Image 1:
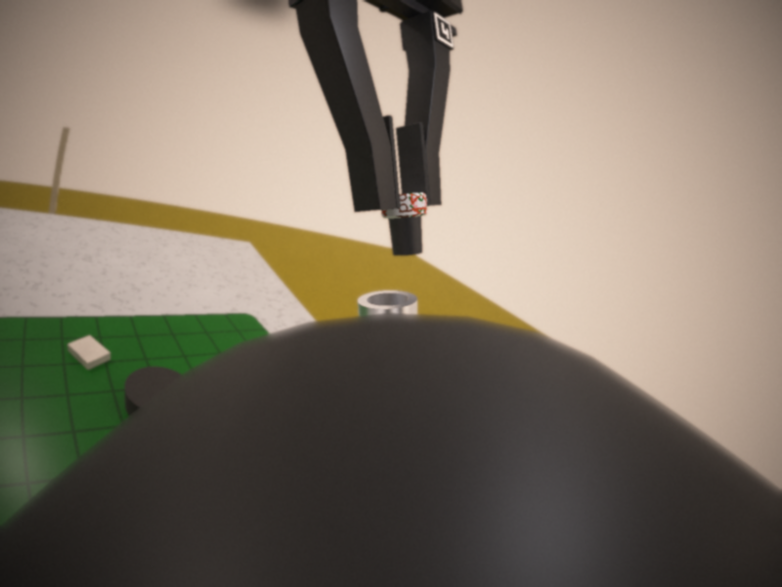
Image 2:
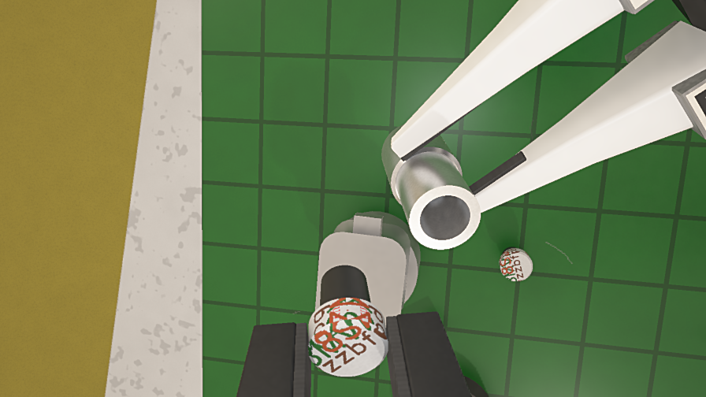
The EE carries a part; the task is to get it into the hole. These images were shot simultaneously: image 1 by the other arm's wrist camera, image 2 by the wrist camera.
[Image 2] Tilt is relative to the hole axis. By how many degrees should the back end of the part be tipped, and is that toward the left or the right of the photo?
2°, toward the right.
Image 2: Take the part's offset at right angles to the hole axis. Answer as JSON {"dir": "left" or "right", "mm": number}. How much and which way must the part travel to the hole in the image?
{"dir": "right", "mm": 31}
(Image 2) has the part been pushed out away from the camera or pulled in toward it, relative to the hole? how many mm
pushed out away from the camera, 6 mm
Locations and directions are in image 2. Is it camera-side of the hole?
No.
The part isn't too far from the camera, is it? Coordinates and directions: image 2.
Yes, it is.
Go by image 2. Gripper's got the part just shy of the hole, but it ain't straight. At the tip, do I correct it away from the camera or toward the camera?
Away
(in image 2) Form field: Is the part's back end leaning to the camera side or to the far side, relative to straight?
The back end leans 5° to the far side.
